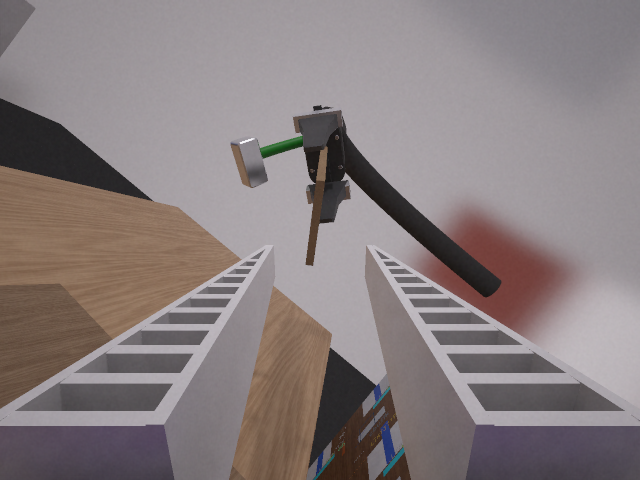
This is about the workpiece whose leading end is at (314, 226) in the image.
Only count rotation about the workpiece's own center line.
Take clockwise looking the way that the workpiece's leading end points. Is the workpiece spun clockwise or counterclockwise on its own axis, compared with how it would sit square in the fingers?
counterclockwise

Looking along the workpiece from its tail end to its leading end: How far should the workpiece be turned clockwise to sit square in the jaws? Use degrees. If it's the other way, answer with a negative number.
16

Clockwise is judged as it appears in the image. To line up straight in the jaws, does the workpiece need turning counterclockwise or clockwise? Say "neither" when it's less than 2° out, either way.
counterclockwise
